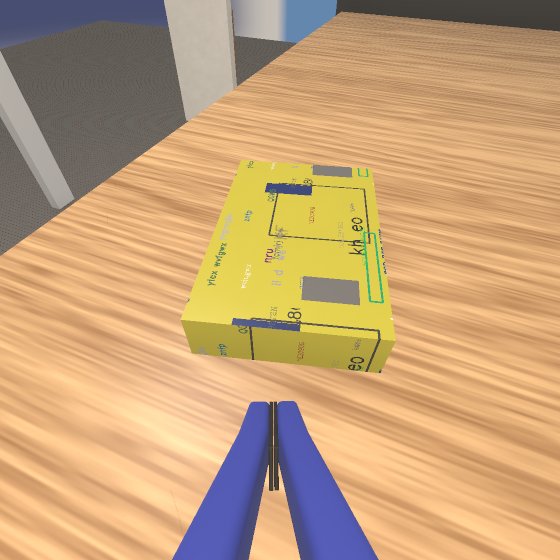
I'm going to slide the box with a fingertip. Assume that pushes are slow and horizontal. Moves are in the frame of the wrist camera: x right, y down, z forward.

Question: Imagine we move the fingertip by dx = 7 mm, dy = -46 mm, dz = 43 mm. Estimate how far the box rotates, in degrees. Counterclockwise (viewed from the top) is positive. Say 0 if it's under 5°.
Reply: 0

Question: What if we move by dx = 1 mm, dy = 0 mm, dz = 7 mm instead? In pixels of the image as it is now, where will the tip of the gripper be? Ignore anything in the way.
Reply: (275, 410)

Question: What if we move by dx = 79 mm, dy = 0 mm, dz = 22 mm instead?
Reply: (462, 397)

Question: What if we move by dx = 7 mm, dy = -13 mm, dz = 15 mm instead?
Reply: (290, 370)

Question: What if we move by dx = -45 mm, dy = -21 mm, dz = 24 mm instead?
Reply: (169, 347)

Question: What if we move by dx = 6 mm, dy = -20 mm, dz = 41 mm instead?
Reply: (288, 342)

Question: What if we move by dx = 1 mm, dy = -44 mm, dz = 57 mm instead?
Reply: (277, 291)
